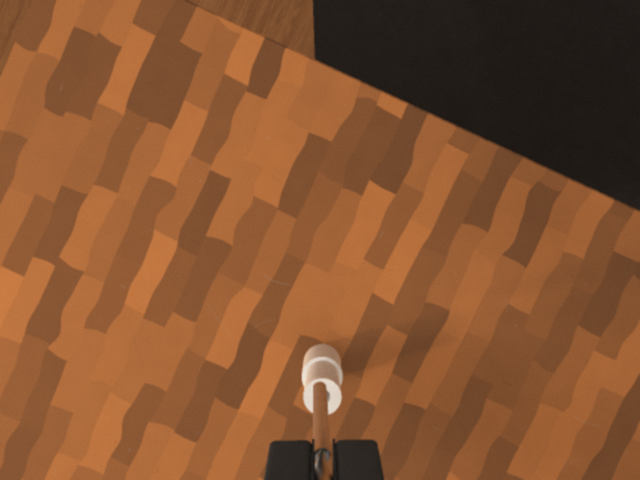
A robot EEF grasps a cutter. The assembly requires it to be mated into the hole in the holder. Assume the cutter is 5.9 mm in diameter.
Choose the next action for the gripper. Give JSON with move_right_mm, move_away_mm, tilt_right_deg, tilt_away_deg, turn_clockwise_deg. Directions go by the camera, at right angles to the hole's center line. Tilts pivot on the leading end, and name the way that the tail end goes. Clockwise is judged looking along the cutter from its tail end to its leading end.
{"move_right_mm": 1.2, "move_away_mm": 12.7, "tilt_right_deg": -2, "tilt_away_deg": -10, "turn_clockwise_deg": 0}

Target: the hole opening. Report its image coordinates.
(322, 397)

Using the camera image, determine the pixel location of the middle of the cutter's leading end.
(319, 386)

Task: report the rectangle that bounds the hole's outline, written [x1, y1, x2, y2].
[314, 389, 330, 405]

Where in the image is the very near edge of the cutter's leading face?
(319, 381)

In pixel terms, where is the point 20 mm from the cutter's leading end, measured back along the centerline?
(321, 426)

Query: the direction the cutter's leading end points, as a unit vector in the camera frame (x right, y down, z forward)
[-0.03, -0.21, 0.98]

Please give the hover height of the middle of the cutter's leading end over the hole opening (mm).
13.5

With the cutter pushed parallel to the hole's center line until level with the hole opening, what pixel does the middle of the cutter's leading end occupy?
(319, 370)

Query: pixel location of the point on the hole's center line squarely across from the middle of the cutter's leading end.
(322, 415)

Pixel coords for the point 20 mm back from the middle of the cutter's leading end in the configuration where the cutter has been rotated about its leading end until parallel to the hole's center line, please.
(319, 417)
